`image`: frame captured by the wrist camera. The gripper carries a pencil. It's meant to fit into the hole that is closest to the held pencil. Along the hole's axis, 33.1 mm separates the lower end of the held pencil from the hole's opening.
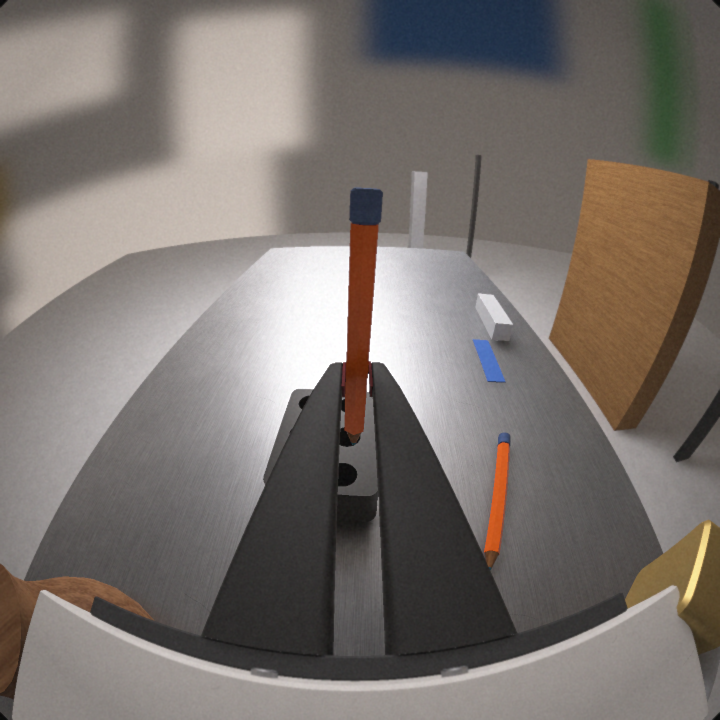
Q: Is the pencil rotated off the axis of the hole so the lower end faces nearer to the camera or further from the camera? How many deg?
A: nearer, 1.1 deg
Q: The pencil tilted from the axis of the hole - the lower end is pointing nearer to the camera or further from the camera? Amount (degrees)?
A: nearer, 1.1 deg
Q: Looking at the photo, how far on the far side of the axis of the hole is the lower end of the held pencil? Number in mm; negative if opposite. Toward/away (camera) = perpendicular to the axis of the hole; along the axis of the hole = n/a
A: -3.9
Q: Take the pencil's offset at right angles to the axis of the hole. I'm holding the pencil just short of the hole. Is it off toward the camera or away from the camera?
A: It's off toward the camera.
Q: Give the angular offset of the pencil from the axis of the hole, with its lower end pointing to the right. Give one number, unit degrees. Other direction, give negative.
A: -2.6
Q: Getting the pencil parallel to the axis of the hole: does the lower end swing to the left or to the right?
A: right
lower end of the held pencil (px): [353, 445]
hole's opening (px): [342, 474]
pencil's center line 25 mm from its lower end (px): [355, 410]
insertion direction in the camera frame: [0.00, 0.82, 0.57]
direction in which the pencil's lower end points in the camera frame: [-0.05, 0.83, 0.55]
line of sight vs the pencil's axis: 40.8 deg
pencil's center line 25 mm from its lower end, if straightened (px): [352, 411]
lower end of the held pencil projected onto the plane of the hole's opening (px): [354, 479]
